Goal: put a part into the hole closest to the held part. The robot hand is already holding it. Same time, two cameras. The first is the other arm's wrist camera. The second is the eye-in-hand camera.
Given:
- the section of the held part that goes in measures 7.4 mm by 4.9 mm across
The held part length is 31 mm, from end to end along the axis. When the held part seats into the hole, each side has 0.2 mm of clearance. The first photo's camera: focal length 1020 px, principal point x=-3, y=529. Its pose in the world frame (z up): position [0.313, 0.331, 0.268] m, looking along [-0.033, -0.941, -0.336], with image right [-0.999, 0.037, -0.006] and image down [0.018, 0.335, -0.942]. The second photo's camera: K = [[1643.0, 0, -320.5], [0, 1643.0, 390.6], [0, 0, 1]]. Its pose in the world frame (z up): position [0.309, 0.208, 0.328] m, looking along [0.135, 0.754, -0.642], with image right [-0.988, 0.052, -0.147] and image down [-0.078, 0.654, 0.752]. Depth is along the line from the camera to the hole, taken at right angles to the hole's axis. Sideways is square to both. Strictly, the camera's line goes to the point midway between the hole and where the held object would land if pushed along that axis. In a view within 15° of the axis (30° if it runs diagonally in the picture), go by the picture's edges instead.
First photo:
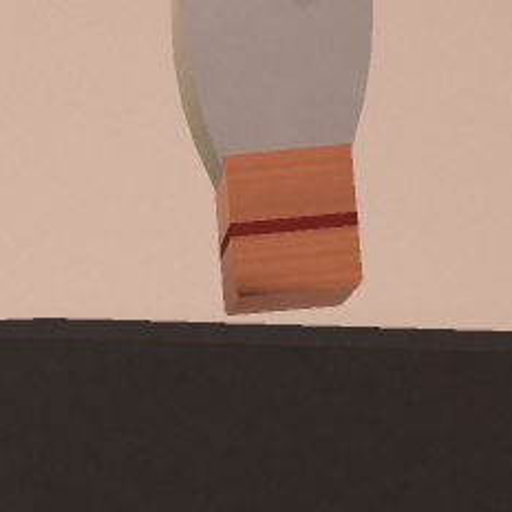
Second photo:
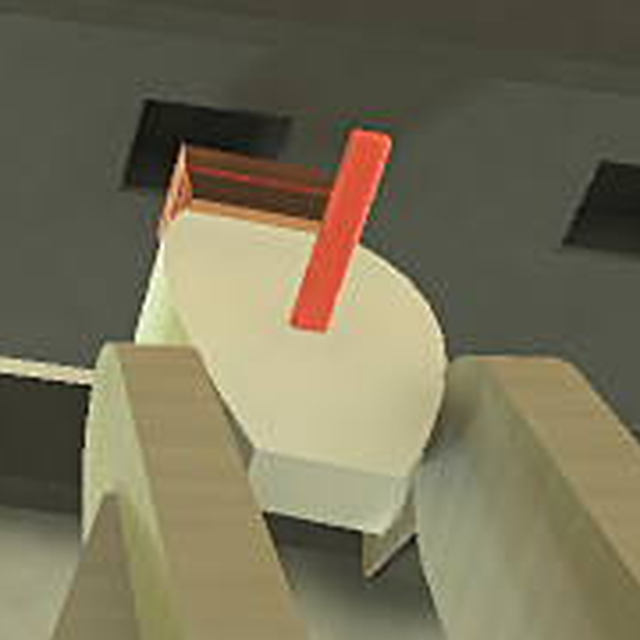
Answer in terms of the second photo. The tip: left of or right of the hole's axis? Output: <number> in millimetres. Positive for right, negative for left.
0.9

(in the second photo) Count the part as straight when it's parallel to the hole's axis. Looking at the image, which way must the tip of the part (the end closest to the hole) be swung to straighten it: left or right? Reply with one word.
left

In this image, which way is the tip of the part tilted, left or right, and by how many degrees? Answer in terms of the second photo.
Right, 2.2 degrees

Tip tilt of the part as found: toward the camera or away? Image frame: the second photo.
As found, the tip is tilted 8.9° away from the camera.

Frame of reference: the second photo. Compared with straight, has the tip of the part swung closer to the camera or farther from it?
farther

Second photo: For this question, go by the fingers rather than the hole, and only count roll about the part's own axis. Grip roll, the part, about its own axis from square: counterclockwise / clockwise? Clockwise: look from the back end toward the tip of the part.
Clockwise

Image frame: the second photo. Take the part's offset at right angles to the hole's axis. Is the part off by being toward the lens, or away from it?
Away from the lens, 1.5 mm.
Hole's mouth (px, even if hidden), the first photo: x=259, y=354
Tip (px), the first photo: x=291, y=301
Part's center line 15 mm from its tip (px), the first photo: x=271, y=61
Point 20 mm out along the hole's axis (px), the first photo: x=278, y=22
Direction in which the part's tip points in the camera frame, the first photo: [0.07, 1.00, -0.04]
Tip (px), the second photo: x=240, y=199
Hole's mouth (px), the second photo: x=205, y=154
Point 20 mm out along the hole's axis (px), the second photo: x=279, y=354
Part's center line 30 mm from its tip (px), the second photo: x=316, y=480
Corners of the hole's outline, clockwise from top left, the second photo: x=146, y=100, x=291, y=120, x=261, y=206, x=122, y=187
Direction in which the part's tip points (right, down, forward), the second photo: [0.20, -0.45, 0.87]
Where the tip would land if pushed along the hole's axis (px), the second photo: x=229, y=172
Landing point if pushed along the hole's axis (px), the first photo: x=287, y=353

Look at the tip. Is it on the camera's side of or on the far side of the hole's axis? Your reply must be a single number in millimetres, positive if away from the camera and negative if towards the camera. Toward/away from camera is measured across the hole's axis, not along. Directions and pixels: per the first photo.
-0.5

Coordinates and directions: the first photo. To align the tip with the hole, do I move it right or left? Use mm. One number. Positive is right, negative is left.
-1.7

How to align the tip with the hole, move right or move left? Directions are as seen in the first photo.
Left
